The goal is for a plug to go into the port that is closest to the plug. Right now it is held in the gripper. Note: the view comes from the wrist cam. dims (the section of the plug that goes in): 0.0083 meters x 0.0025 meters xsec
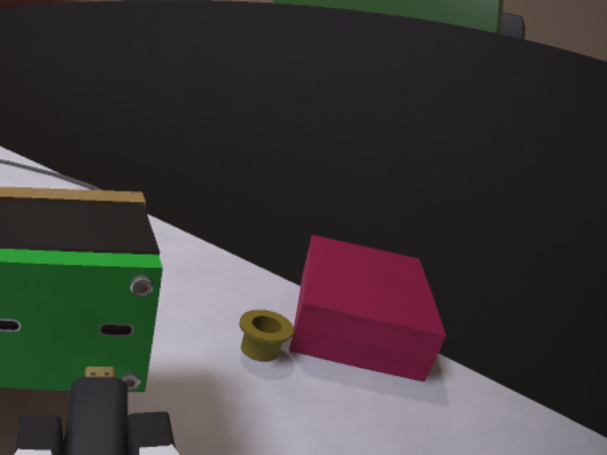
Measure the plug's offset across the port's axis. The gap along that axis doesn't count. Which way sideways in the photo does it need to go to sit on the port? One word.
right

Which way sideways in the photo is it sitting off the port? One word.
left

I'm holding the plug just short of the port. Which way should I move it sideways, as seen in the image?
Right.

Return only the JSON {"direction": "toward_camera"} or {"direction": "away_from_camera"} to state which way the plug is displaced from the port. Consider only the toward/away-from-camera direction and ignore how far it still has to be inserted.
{"direction": "away_from_camera"}

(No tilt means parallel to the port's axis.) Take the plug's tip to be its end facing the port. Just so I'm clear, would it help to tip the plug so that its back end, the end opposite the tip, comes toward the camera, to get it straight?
Yes

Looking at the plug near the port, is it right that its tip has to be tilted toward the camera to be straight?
No

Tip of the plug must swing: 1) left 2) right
1
